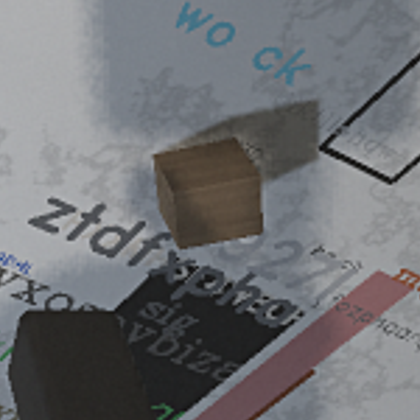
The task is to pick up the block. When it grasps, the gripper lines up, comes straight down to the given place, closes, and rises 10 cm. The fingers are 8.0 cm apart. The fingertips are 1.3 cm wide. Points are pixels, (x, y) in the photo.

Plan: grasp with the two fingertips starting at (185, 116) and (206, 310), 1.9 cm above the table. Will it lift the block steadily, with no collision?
No
